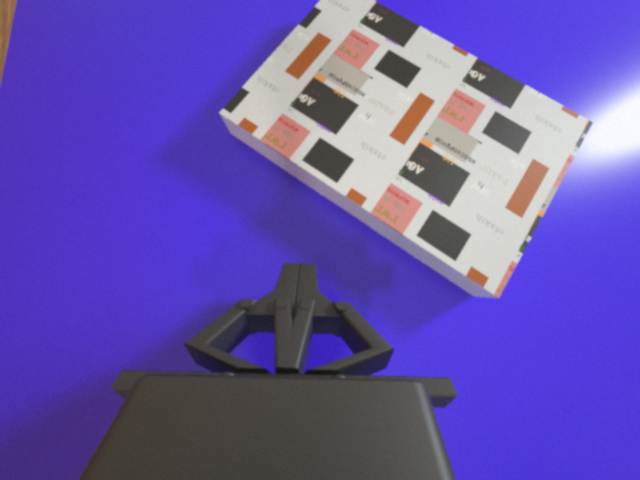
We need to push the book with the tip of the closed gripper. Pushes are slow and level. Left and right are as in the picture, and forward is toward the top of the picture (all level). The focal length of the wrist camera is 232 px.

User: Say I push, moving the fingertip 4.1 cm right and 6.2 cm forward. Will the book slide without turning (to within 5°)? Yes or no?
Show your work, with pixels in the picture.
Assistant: The push goes from (299, 272) to (370, 167).
In the picture, it goes mostly up.
The center of mass is at (401, 128). Projected to the push's height, it's at (404, 123).
The push's line passes through the center of mass.
Pushing up, through the center of mass, slides it with almost no turn.
Answer: Yes
